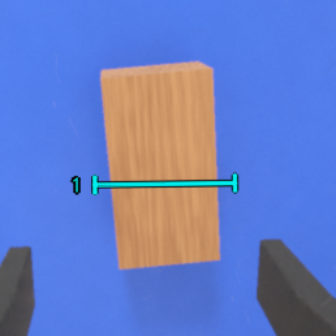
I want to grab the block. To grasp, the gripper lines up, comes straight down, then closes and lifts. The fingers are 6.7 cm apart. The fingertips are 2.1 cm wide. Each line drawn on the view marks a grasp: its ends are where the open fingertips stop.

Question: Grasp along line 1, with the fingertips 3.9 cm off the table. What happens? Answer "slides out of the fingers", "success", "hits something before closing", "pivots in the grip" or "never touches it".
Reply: never touches it
